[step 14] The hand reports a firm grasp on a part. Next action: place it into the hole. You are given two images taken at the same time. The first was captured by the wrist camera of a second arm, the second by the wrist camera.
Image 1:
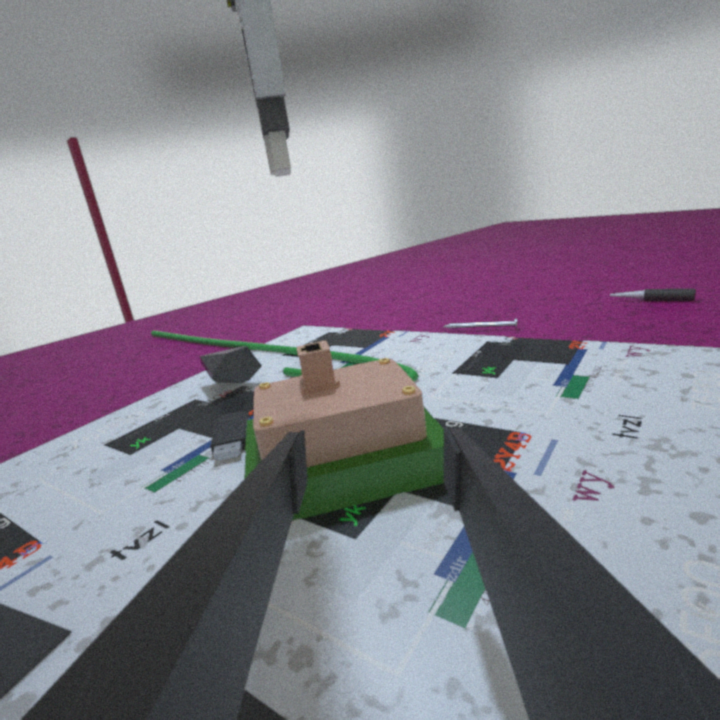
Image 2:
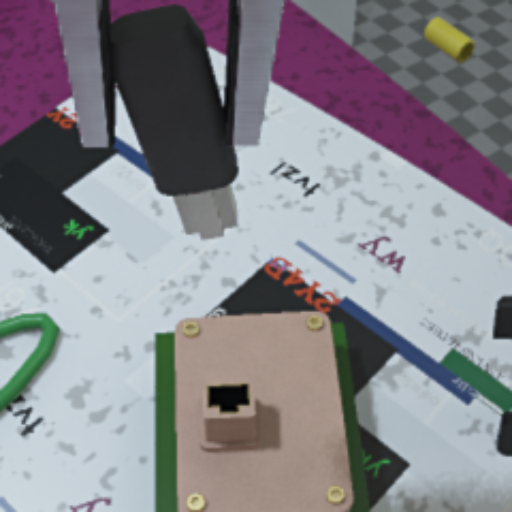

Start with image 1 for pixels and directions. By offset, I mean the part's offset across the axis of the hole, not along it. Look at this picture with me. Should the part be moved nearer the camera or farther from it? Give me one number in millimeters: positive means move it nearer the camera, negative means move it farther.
+2.7 mm
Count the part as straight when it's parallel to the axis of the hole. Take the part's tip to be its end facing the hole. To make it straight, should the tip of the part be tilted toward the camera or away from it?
The tip should be tilted 10° away from the camera.
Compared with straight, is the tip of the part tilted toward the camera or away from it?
The tip is tilted 10° toward the camera.
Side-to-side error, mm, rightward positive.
1.1 mm
